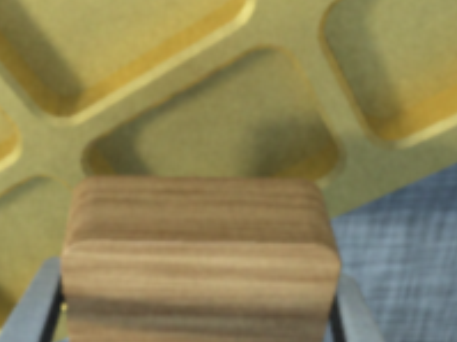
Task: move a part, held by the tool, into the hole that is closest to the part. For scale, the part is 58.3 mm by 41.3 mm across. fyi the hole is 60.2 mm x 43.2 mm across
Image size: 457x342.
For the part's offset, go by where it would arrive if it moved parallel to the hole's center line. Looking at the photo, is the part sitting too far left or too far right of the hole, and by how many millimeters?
Too far left, 6.0 mm
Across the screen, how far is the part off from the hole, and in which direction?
6.0 mm to the left
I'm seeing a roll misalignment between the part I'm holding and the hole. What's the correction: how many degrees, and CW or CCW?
33° CCW
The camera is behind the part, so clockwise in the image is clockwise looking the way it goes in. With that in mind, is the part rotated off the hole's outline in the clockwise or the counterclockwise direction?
It's rotated off in the clockwise direction.
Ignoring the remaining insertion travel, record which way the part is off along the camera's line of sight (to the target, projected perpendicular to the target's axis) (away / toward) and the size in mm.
Away, 5.5 mm
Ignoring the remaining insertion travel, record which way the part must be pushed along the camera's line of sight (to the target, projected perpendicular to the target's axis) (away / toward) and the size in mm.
Toward, 5.5 mm
